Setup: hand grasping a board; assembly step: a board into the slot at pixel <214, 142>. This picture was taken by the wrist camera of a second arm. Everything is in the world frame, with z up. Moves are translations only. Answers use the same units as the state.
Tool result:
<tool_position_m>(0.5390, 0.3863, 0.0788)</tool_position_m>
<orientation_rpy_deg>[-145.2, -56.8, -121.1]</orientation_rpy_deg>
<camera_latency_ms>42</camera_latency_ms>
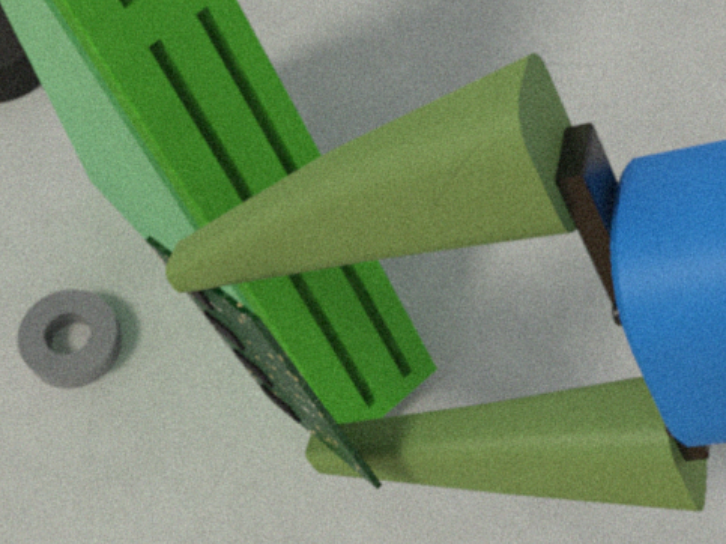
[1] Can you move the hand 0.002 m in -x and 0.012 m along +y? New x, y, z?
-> (0.5370, 0.3983, 0.0788)
